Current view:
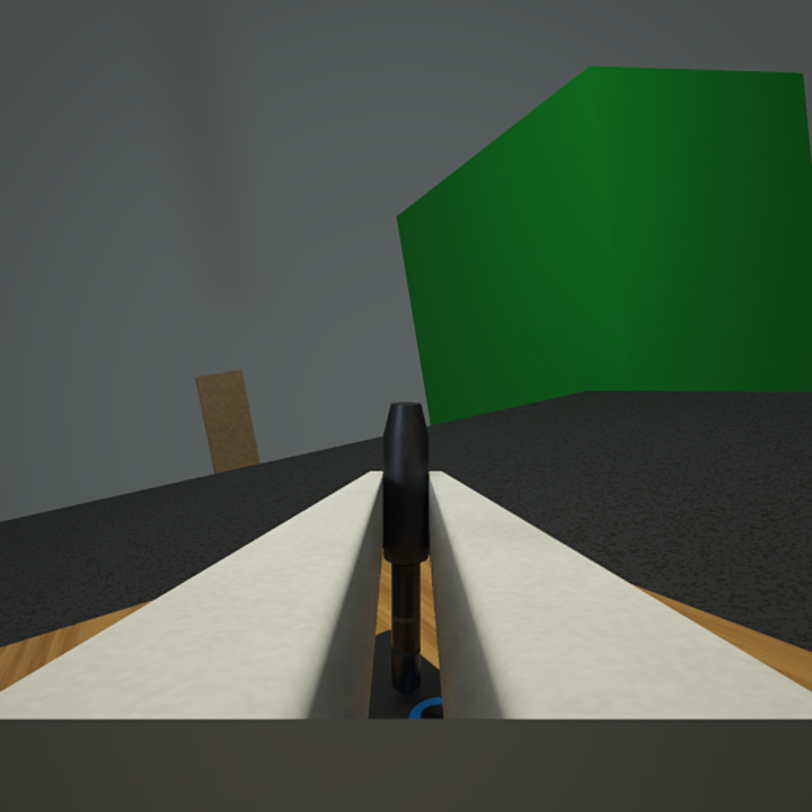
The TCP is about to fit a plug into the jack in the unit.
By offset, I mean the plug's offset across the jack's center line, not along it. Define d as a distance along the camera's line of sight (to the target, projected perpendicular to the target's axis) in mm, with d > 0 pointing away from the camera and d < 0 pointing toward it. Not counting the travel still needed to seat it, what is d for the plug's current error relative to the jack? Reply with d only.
7.5
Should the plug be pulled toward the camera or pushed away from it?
pulled
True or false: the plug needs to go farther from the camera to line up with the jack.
False
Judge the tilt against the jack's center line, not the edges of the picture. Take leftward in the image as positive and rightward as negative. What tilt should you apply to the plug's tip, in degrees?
-9.4°
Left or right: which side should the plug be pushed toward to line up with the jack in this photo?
right
